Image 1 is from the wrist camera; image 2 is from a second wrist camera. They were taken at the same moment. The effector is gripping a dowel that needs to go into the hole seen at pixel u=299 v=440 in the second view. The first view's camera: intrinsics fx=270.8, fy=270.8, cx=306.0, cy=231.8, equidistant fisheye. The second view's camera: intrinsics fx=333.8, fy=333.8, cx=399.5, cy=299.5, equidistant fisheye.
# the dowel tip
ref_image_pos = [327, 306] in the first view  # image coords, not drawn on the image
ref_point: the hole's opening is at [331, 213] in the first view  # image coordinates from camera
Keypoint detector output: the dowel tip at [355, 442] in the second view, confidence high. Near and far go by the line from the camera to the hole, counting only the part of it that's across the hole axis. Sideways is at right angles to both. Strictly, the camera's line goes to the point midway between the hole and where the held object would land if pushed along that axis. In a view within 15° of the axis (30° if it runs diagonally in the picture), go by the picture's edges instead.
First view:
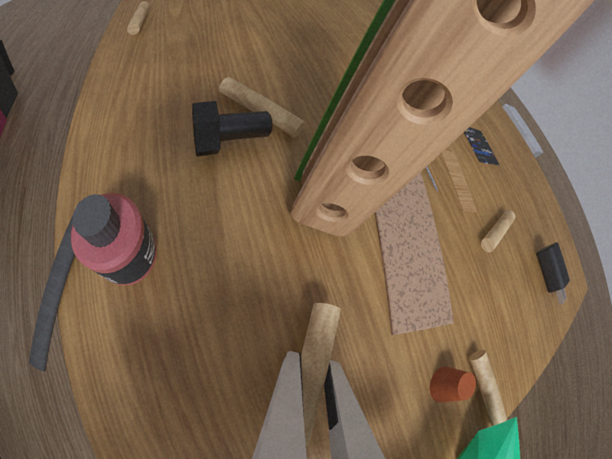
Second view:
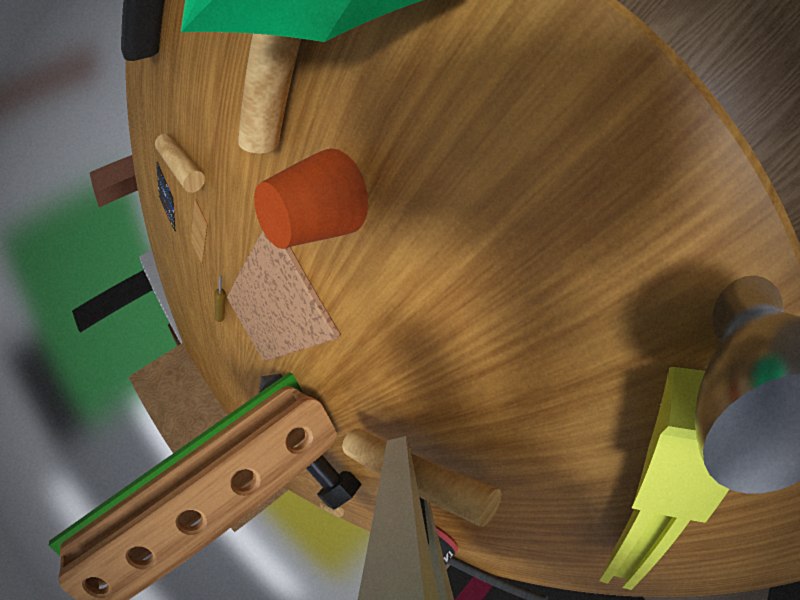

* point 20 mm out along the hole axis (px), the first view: [323, 250]
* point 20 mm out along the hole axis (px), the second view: [319, 454]
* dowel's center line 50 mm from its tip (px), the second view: [450, 490]
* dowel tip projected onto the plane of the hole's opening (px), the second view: [305, 413]
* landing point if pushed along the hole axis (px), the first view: [342, 228]
